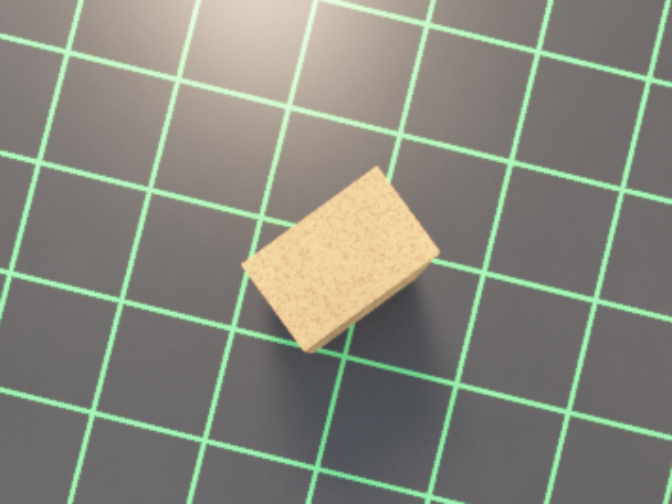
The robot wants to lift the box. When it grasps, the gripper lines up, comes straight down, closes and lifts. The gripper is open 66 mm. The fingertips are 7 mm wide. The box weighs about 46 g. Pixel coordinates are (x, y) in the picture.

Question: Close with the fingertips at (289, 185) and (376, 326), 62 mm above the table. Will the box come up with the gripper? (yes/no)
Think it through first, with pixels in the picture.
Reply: Way in: clear.
The fingers overlap it by 8 mm from their tips.
Width at the pads: 41 mm
Once gripped, the pads press on it head-on.
Weight: about 46 g
Center of mass: (340, 272), 2 mm horizontally from the middle of where it's gripped
The pads can hold that.
Answer: yes
